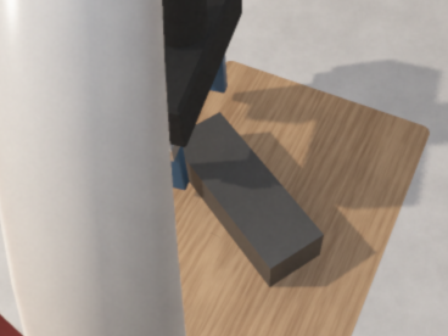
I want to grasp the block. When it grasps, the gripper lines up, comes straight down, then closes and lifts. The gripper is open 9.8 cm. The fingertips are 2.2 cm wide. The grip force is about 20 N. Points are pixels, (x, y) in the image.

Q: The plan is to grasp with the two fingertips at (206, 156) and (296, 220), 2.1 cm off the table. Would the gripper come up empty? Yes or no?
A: Yes
